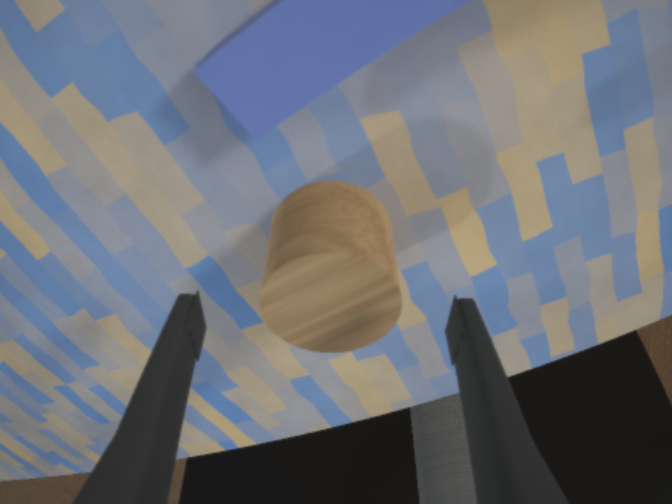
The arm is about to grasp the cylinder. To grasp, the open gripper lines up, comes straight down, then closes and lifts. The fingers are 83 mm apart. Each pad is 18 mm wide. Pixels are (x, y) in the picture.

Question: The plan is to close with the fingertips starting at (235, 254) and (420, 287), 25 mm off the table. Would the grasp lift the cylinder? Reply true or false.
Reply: true
